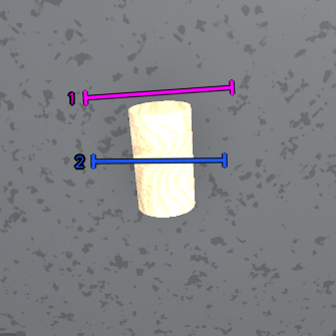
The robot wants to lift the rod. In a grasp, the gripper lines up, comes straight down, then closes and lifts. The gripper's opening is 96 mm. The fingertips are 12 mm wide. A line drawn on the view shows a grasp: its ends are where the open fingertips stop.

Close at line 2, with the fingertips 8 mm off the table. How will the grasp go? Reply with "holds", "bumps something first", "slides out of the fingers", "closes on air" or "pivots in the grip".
holds
